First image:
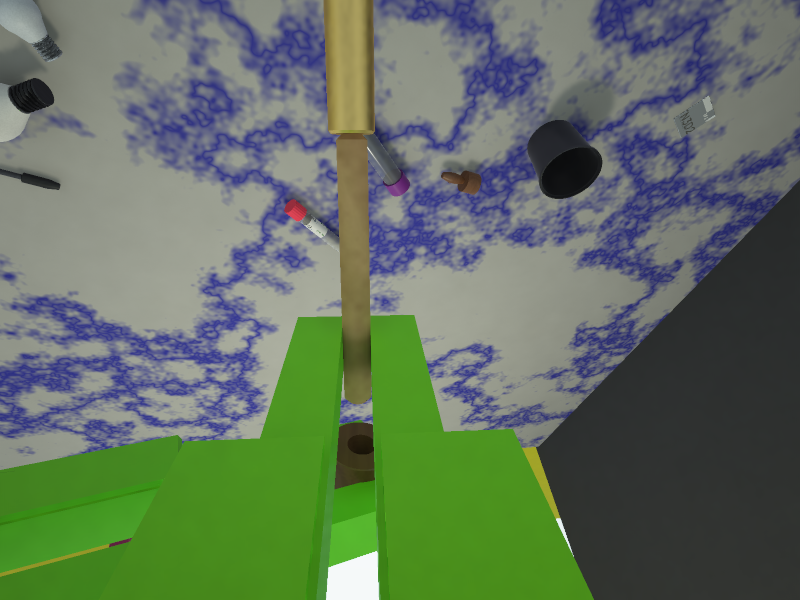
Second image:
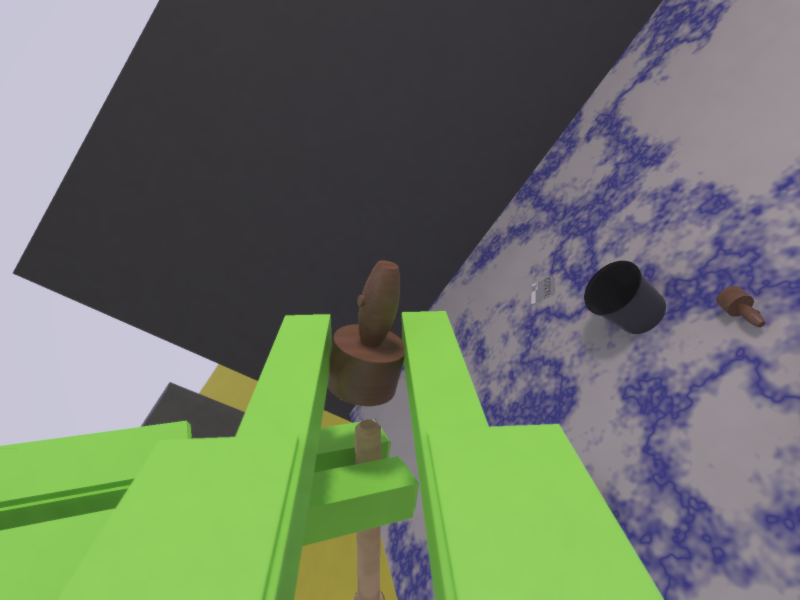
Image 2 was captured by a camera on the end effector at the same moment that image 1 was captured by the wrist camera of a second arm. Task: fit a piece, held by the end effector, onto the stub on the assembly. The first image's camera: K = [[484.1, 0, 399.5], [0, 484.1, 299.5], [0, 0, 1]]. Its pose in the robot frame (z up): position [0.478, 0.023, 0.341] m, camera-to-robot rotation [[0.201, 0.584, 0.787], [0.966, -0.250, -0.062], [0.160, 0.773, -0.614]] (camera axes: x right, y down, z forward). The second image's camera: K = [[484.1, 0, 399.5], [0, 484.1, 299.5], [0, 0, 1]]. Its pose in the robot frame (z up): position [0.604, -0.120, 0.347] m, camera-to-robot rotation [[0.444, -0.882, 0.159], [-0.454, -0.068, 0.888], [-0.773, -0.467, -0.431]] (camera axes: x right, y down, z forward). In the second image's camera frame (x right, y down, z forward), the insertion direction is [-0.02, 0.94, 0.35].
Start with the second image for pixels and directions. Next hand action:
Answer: Swing the piece's rear end 11° left and 4° to the far side, pivoting on its leading end. Move the piece 1.8 mm right. Then guide it straight on.
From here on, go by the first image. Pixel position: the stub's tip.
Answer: (358, 400)
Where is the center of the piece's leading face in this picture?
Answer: (361, 444)
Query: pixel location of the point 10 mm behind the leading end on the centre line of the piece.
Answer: (357, 472)
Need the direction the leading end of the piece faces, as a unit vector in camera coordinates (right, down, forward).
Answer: [0.14, -0.90, -0.42]
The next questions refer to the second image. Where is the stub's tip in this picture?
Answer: (367, 424)
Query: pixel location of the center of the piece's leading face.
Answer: (360, 384)
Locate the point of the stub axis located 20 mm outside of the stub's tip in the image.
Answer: (367, 357)
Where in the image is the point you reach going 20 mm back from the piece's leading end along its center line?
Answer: (376, 317)
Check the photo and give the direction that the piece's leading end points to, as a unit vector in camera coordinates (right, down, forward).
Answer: [-0.22, 0.89, 0.39]
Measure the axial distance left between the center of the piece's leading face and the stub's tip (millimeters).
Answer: 12.1
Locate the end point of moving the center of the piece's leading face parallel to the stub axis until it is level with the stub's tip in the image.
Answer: (361, 424)
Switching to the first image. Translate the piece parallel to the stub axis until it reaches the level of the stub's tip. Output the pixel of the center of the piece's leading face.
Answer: (360, 403)
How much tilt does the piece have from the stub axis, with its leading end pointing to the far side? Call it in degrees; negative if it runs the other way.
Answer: -10
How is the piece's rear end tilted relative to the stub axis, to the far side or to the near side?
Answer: Far side
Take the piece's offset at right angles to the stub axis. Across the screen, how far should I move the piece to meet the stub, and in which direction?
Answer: 0.7 mm to the left
